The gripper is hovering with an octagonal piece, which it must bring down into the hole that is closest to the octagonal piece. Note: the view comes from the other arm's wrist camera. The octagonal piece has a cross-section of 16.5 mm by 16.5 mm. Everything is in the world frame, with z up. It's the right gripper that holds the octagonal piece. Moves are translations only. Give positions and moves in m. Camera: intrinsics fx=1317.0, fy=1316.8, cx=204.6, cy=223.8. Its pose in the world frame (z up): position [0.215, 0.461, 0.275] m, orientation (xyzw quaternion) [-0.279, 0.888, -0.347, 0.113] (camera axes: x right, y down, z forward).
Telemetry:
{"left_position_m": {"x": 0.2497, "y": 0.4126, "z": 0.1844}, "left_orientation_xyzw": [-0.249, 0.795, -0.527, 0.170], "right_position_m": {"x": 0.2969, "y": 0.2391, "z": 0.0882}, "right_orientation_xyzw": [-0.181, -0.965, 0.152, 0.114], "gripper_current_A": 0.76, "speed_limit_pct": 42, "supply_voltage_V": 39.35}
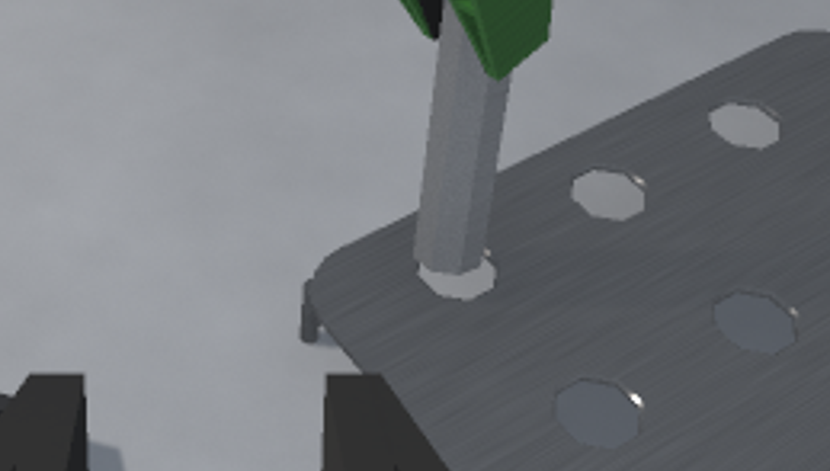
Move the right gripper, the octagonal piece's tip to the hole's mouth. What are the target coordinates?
{"x": 0.2949, "y": 0.2355, "z": 0.0809}

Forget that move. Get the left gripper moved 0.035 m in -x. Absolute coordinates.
{"x": 0.2147, "y": 0.4126, "z": 0.1844}
